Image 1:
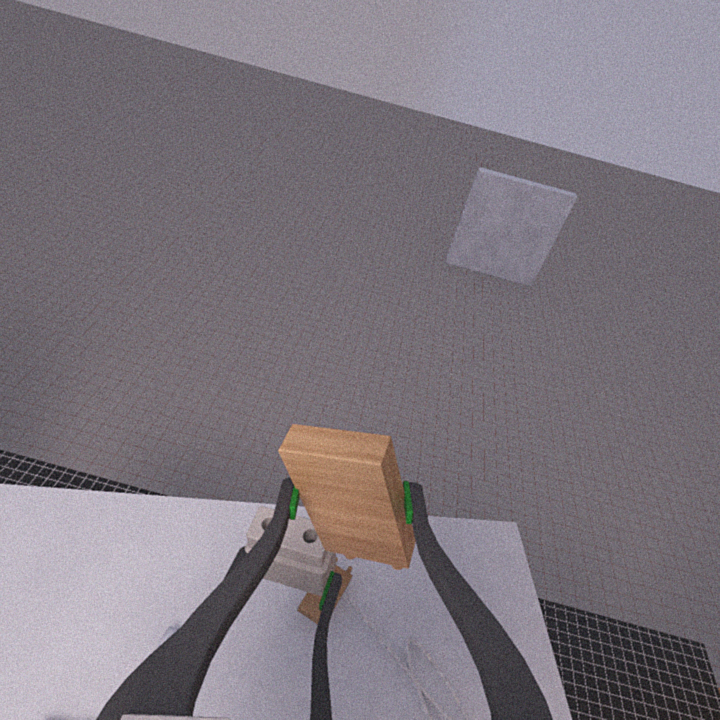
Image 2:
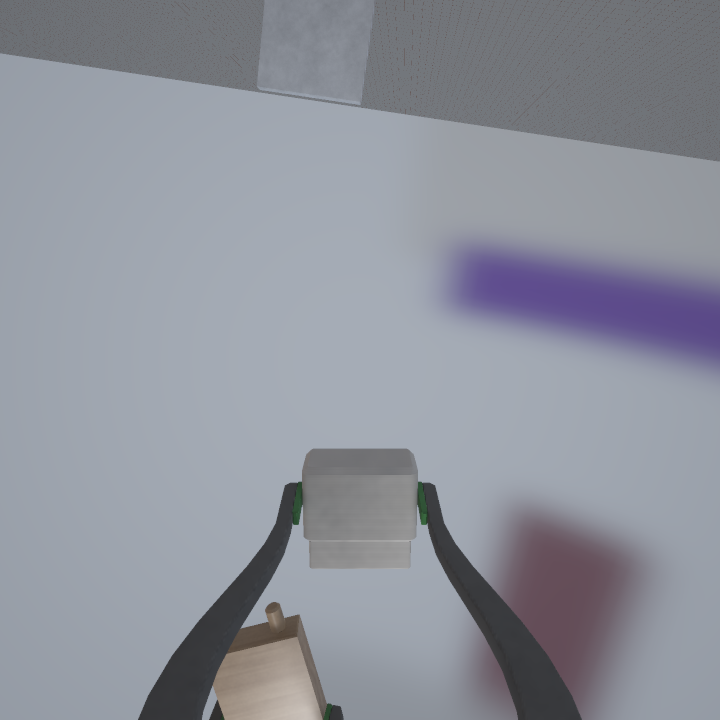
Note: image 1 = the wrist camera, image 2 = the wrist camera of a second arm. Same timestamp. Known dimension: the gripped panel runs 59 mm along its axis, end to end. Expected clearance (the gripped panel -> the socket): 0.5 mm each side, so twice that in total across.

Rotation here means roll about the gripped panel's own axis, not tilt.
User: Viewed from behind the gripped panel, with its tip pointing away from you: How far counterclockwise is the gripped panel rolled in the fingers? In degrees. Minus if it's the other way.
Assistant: -17
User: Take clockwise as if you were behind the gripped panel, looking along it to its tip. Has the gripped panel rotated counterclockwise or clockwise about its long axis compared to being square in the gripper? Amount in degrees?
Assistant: Clockwise, 17°
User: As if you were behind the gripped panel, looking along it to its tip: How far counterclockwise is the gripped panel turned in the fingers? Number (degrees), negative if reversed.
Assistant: -17
